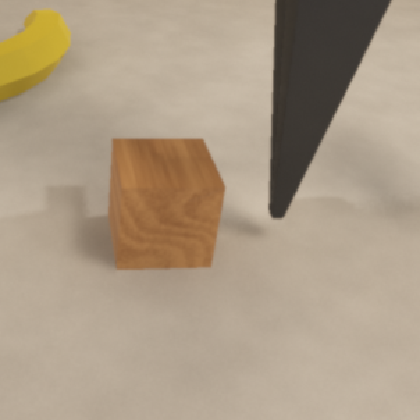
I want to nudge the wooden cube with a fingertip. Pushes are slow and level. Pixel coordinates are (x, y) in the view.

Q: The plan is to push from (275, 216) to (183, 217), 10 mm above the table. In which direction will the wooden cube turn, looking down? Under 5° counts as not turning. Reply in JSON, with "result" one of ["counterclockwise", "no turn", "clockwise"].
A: {"result": "no turn"}
